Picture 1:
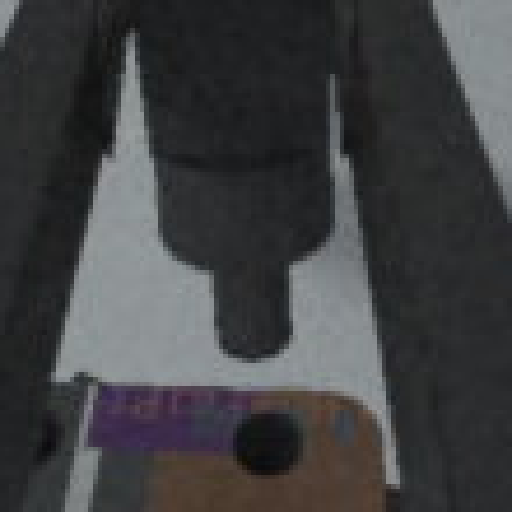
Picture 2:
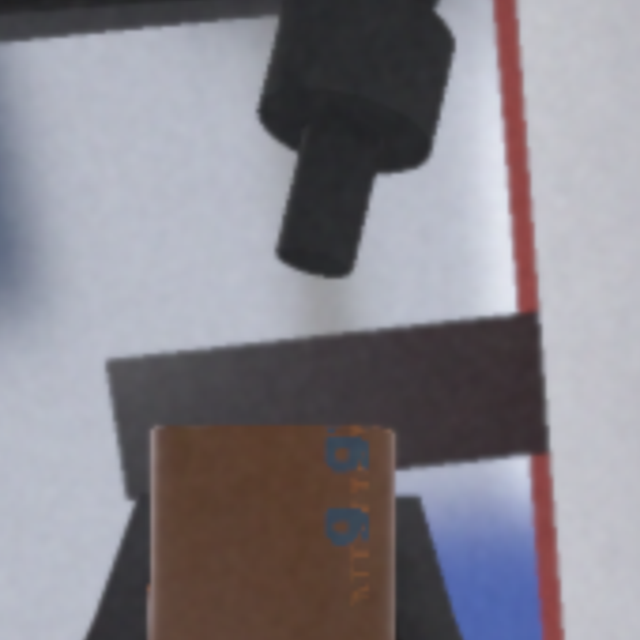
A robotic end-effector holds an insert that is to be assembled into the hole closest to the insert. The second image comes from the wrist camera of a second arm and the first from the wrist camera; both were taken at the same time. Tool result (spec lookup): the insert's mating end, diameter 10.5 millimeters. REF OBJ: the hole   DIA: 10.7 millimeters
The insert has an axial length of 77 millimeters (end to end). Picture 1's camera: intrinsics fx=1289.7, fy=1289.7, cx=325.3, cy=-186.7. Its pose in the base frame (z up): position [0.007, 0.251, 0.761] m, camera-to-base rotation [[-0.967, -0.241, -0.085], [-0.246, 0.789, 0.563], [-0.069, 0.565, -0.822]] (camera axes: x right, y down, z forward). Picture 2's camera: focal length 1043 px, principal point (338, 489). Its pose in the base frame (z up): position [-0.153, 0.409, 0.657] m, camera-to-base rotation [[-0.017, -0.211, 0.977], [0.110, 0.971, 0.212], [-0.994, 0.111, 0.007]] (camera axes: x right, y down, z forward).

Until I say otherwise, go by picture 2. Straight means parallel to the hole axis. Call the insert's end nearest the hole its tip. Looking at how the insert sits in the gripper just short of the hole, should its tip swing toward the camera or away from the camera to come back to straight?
Its tip should swing 4° away from the camera.
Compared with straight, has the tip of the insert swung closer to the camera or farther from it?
closer
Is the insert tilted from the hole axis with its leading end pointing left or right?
left
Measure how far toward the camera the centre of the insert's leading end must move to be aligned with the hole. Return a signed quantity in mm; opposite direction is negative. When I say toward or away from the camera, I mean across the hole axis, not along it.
2
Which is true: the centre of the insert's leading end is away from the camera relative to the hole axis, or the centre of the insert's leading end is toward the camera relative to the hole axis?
away
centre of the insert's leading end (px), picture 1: (254, 337)
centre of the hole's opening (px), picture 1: (267, 443)
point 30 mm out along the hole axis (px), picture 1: (267, 296)
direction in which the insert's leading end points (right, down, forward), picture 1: [0.04, 0.96, 0.26]
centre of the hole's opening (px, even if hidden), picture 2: (315, 436)
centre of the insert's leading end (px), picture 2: (313, 264)
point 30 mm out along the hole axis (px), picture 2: (316, 199)
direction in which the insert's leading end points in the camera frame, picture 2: [-0.22, 0.97, -0.09]
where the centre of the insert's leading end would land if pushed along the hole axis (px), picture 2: (312, 437)
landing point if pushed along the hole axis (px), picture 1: (255, 444)
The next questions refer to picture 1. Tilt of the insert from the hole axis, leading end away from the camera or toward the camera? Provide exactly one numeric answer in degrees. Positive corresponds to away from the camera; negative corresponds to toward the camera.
-13
